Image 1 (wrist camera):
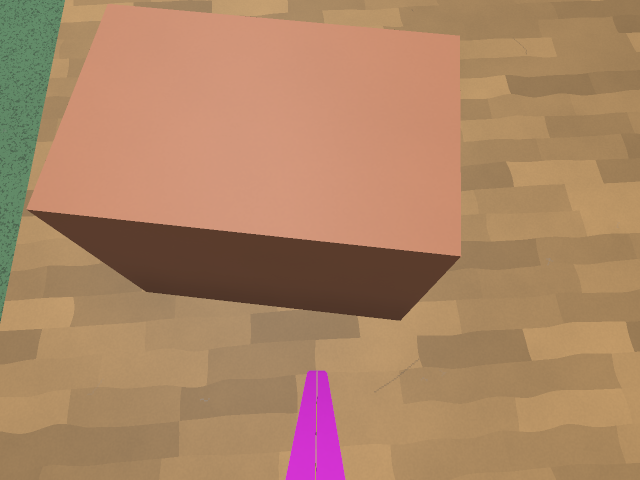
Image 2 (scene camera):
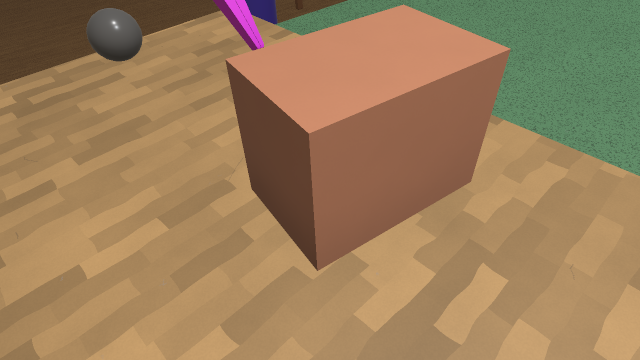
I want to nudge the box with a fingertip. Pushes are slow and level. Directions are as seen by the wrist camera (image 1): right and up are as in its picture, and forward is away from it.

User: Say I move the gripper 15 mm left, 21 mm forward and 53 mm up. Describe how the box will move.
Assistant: It slides along with almost no turn.

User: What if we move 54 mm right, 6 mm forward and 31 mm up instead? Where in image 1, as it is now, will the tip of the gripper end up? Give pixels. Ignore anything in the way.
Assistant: (538, 242)

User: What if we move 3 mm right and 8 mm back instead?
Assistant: (330, 389)

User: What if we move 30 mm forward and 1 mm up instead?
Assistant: (317, 343)

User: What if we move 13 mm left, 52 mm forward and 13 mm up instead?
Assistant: (280, 292)
